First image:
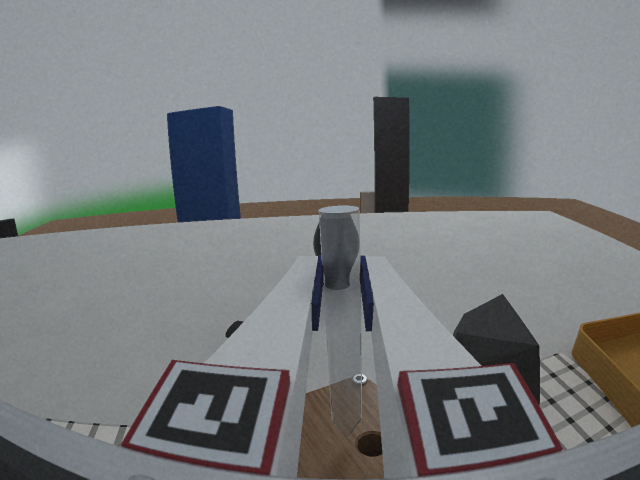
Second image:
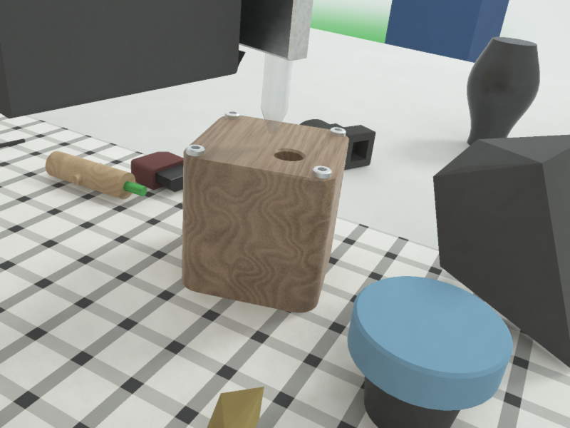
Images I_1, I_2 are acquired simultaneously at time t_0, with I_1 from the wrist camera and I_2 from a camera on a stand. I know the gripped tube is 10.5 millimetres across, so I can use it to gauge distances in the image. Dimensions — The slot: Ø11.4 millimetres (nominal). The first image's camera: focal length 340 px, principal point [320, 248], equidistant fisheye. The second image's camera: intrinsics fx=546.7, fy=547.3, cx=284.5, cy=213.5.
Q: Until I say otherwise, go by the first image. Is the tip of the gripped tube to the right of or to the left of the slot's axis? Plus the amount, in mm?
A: Left, 10 mm
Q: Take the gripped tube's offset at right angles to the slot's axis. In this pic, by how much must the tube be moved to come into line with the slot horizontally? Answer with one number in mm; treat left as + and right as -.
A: -10 mm
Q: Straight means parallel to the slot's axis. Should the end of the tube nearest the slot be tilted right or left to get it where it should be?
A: left
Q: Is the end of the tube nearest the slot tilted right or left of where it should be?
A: right
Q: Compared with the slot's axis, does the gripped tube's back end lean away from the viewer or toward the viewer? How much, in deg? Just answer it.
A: Away, 2°
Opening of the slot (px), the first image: [372, 443]
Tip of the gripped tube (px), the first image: [346, 434]
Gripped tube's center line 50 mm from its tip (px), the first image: [343, 316]
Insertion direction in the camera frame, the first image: [0.03, 0.94, 0.33]
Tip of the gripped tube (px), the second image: [272, 132]
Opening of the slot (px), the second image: [288, 154]
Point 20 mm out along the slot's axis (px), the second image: [294, 104]
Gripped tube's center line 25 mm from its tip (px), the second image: [278, 68]
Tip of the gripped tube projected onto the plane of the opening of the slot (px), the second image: [270, 147]
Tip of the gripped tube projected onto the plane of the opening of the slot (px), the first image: [346, 443]
